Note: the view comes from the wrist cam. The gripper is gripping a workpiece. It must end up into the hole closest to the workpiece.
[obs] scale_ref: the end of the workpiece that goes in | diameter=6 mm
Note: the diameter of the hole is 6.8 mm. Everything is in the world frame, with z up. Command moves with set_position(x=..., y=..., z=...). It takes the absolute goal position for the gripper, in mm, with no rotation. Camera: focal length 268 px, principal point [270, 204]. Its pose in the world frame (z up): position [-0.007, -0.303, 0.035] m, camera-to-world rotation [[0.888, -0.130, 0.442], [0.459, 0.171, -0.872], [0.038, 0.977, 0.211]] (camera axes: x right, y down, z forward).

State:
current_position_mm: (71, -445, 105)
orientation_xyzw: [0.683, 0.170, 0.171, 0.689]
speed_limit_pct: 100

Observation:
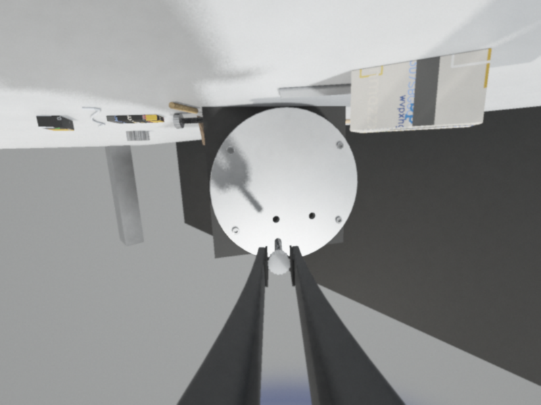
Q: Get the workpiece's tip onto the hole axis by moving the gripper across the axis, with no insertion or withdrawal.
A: set_position(x=77, y=-444, z=95)
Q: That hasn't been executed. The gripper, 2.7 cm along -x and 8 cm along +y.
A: set_position(x=44, y=-365, z=105)
